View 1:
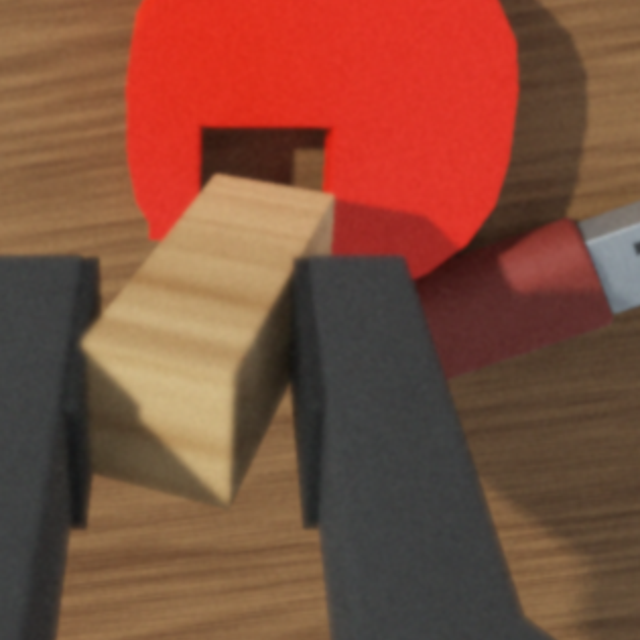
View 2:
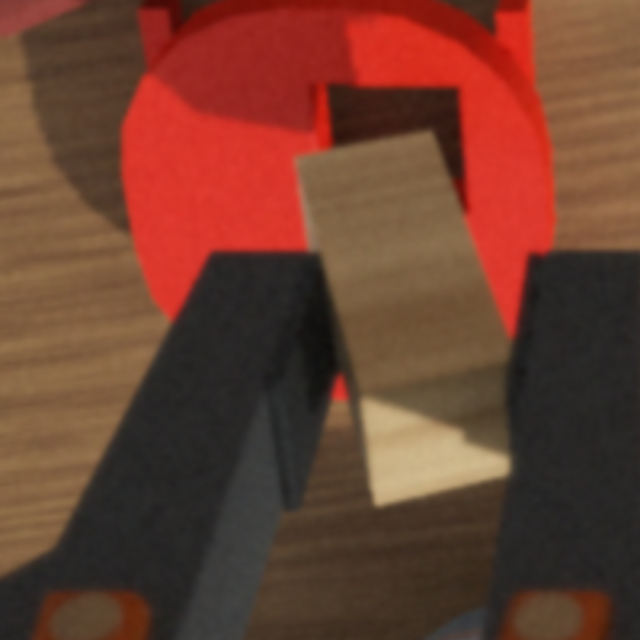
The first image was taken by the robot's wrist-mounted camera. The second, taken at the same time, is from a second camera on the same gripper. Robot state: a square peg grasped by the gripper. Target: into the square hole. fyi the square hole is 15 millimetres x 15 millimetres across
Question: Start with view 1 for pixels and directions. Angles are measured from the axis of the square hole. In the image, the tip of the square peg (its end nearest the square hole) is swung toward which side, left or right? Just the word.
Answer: right

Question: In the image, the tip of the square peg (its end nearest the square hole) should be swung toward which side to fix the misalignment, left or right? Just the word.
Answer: left

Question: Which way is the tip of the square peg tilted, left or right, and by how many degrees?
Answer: Right, 19 degrees

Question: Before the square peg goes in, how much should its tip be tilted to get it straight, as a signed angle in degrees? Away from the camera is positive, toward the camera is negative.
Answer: -9°

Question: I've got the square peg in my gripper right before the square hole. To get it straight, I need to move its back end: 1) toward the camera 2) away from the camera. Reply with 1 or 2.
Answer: 2
